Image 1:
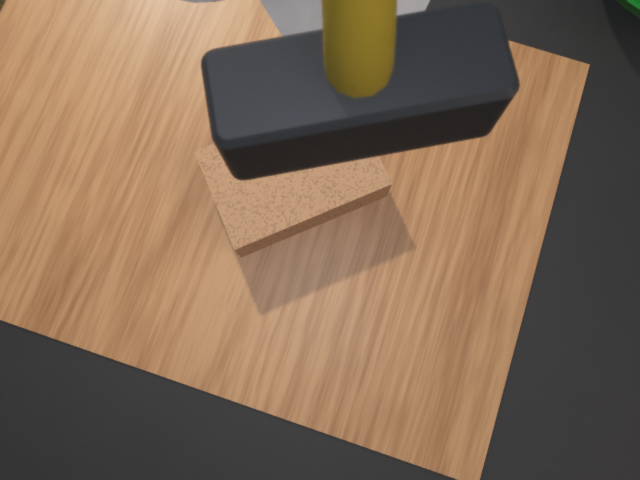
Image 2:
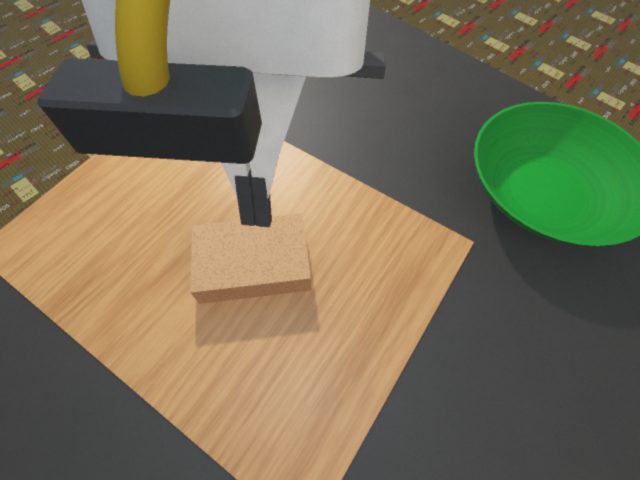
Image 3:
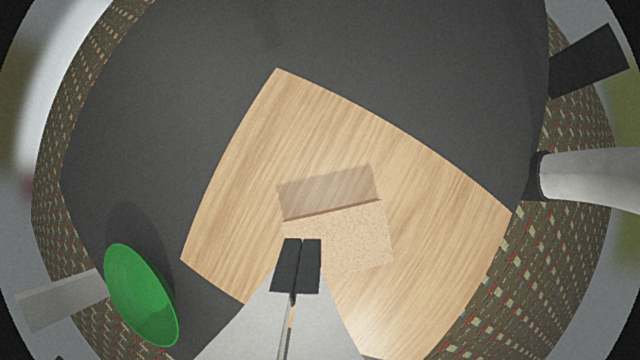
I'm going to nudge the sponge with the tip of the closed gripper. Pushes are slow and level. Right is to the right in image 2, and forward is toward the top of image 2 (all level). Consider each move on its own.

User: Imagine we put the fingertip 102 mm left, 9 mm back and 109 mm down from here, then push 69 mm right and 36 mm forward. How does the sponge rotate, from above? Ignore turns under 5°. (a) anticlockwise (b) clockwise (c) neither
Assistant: c

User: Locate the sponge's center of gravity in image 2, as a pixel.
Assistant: (251, 257)

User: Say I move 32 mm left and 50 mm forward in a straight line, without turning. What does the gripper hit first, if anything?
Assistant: Nothing
